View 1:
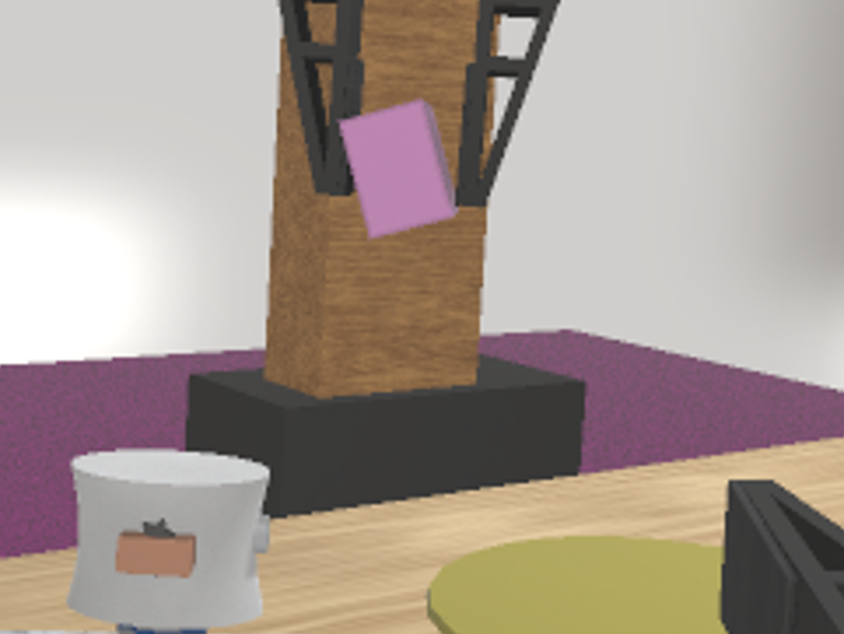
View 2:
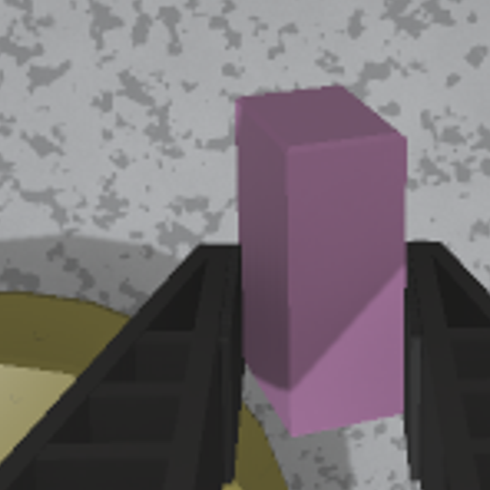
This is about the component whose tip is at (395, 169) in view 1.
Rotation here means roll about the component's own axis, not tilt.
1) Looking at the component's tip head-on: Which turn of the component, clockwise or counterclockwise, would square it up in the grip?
Clockwise

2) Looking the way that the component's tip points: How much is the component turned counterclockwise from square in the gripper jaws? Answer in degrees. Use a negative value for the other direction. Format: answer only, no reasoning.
-19.5
